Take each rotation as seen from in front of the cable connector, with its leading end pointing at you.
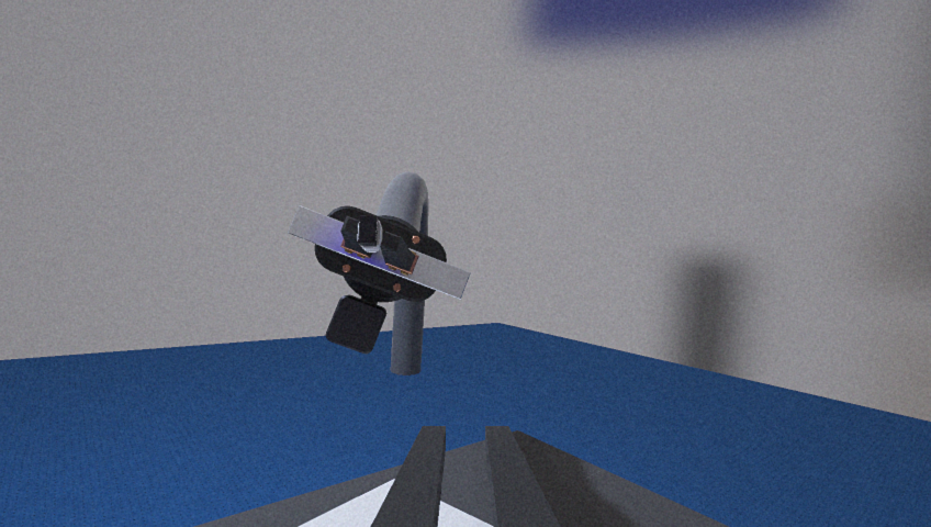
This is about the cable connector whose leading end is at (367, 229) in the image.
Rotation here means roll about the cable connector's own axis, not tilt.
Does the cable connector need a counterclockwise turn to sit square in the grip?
No

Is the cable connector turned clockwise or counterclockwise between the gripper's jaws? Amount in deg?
Counterclockwise, 18 degrees
